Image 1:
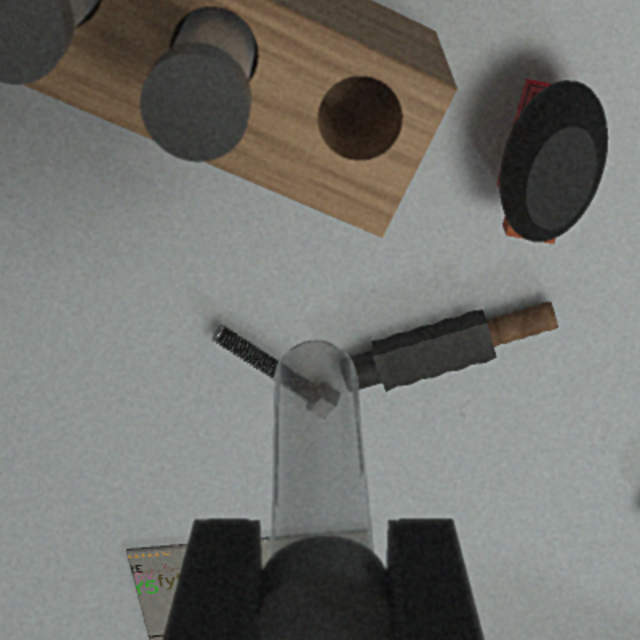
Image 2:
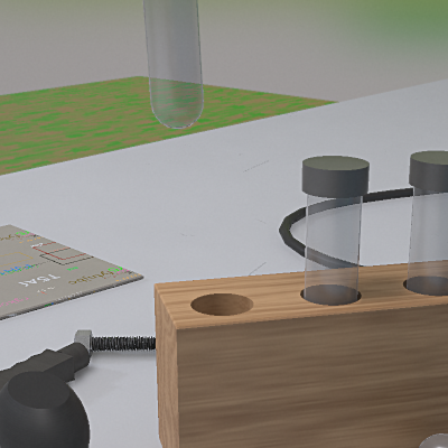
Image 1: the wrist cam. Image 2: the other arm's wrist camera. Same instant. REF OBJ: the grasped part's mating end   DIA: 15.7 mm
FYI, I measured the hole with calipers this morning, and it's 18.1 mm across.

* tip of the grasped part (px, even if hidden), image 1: (315, 360)
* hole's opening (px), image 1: (360, 119)
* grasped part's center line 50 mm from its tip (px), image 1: (321, 527)
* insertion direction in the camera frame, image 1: [-0.03, -0.55, 0.84]
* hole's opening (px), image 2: (222, 304)
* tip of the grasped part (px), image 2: (178, 127)
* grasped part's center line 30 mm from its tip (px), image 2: (171, 23)
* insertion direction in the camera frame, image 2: [-0.01, 0.93, 0.36]
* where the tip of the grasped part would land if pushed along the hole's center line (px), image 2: (181, 267)
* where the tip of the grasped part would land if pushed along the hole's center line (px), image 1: (316, 265)
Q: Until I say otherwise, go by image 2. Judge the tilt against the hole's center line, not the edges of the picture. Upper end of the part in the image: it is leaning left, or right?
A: left
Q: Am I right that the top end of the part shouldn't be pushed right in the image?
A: No
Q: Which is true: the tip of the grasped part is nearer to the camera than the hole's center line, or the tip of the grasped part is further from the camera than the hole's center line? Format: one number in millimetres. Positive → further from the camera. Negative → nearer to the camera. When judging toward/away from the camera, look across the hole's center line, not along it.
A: +32.9
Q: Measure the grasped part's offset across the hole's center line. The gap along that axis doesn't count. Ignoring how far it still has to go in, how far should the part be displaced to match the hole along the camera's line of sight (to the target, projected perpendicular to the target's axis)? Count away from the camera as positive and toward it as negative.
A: -32.9 mm
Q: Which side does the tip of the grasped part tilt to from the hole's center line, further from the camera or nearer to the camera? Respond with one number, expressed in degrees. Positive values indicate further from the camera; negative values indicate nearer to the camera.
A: -1
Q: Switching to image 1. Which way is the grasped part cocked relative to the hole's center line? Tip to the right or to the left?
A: left
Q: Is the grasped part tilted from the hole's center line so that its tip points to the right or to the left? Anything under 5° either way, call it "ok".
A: ok
